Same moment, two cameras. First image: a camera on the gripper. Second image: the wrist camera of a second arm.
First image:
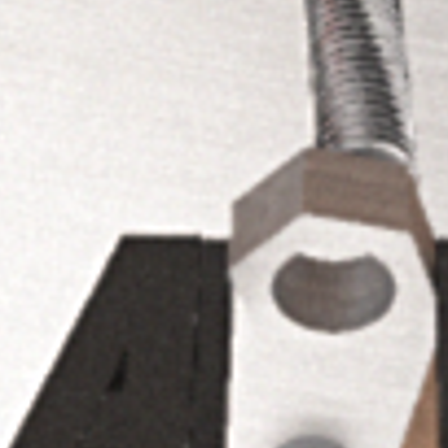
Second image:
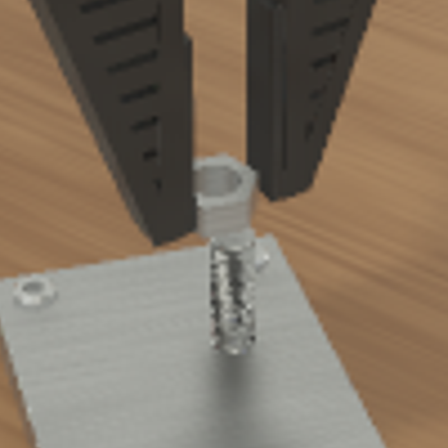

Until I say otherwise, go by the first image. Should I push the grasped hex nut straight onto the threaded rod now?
No. Swing the grasped hex nut's back end 3° right and 4° toward the camera, pivoting on its leading end. Move the grasped hex nut 1.8 mm right and 1.1 mm away from the camera. Then push it straight on.
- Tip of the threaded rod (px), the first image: [366, 185]
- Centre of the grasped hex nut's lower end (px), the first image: [334, 216]
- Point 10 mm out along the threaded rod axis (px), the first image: [376, 318]
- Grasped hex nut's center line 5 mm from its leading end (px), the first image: [333, 288]
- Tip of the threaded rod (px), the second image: [232, 234]
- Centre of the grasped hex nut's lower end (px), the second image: [215, 212]
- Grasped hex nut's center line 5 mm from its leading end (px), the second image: [215, 181]
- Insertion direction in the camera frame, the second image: [0.05, 0.83, 0.56]
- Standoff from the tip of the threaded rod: 3.4 mm
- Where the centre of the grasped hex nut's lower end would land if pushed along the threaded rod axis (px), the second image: [215, 234]
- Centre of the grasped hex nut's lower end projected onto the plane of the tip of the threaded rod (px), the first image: [331, 173]
